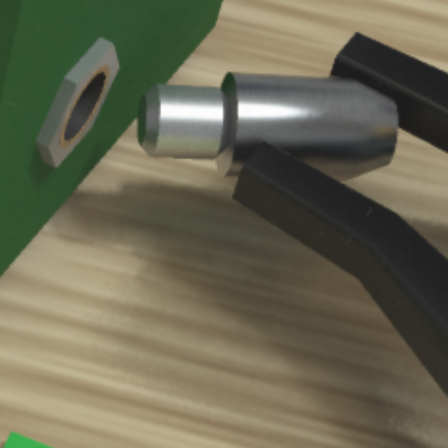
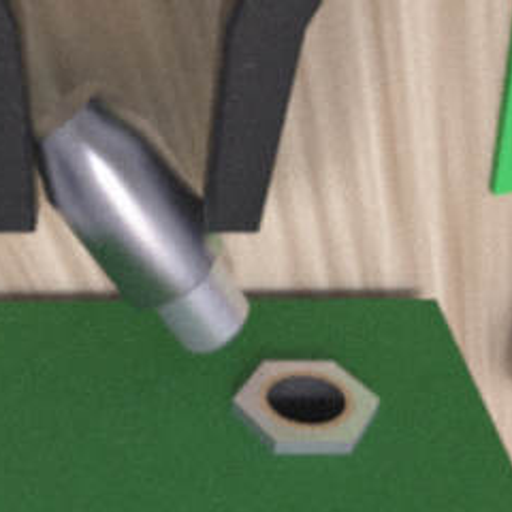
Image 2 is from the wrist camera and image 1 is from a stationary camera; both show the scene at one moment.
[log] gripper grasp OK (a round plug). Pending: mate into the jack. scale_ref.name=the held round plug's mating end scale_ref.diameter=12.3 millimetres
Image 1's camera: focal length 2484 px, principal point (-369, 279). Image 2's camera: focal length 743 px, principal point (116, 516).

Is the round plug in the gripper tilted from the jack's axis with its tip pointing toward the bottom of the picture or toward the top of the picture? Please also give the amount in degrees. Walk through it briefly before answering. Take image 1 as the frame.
Tip at (141, 119)
30 mm back along its center line: (321, 128)
If it were straight, that would be at (302, 204)
The difference has a component of 77.2 px toward the top of the picture
At about 6.15 px/mm, that's 77.2 / 6.15 = 12.6 mm
Its tail end leans asin(12.6 / 30) = 25° that way, so its tip points toward the bottom of the picture
Final answer: Down, 25 degrees

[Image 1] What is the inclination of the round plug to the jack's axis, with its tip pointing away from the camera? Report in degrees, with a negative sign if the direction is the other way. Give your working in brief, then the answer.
If it were straight, the round plug would be seen about 77° from end-on
It's seen about 100° from end-on
Its tail end leans 100 - 77 = 23° further from the camera, so its tip points nearer to the camera
Final answer: -23

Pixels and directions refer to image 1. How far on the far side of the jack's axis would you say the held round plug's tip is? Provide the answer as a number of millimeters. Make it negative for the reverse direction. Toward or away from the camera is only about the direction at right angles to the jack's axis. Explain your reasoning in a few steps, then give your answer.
Image 1: tip at (141, 119), jack at (84, 106)
Image 2: tip at (220, 331), jack at (306, 399)
Let g be the gap along the axis, d the offset away from image 1's camera, and s the offset downward in image 1
s ≈ -2.4 mm
In image 1 it looks 9.4 mm out along the axis: 0.97 g + 0.24 d = 9.4
In image 2 it looks -15.5 mm across the axis (right is positive): -0.84 d + 0.54 s = -15.5
Solving: g = 5.5 mm, d = 16.9 mm
Final answer: 16.9
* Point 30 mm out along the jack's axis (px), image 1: (249, 193)
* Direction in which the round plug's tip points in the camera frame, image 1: [-1.00, -0.05, 0.02]
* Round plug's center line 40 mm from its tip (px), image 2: (67, 118)
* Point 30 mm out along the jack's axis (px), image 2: (342, 214)
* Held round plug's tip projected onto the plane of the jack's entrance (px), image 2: (218, 359)
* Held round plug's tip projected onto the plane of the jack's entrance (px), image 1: (113, 104)

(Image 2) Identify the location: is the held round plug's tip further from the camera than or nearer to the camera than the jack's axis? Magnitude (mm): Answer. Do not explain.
Further, 8.3 mm

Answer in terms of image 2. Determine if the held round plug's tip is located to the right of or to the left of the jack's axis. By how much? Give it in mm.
Left, 14.9 mm

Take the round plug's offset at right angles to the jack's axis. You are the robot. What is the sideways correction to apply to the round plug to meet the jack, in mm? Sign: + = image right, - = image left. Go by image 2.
+14.9 mm
